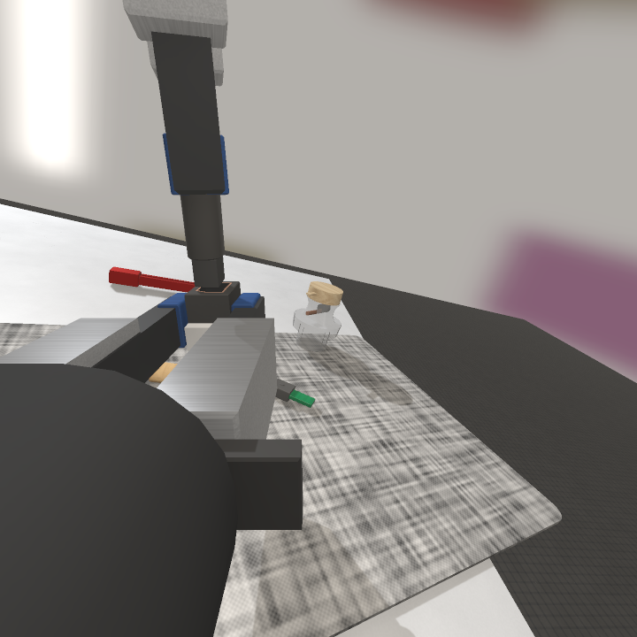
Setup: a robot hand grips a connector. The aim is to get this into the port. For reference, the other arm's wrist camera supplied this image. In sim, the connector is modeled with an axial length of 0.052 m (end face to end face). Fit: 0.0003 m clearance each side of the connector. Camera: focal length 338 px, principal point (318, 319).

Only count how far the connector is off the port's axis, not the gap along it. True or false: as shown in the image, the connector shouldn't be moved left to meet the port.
True
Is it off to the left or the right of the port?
left
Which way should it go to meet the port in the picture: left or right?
Right
